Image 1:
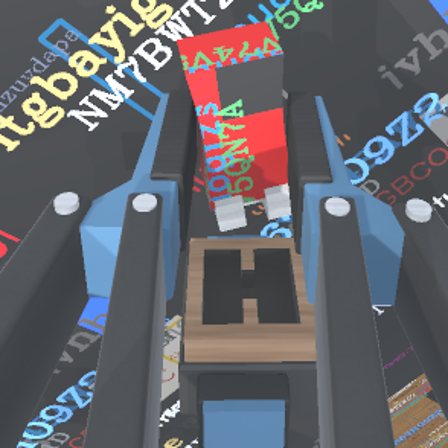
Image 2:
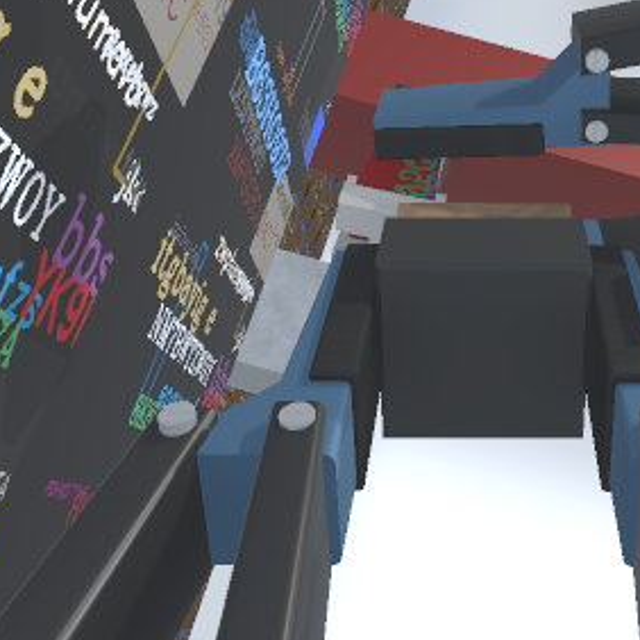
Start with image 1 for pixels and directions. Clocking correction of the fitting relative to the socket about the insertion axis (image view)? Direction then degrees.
CW 11 deg
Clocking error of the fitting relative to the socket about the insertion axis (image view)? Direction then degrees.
CCW 11 deg
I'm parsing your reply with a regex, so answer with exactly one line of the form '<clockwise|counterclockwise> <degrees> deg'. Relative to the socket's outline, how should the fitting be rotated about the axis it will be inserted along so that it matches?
clockwise 11 deg
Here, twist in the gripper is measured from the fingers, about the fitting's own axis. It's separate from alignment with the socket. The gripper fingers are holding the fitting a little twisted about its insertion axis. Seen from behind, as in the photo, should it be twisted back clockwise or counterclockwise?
Clockwise
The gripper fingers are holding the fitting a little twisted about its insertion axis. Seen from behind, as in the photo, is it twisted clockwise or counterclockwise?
Counterclockwise
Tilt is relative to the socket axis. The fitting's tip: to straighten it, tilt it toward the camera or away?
Toward, by 6°.
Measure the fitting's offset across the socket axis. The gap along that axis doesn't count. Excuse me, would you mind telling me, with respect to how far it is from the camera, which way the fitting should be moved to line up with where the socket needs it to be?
Nearer the camera
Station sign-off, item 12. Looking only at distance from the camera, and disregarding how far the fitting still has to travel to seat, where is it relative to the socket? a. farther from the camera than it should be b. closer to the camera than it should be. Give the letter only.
a
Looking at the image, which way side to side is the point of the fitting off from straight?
Right
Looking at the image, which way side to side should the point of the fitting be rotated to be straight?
Left
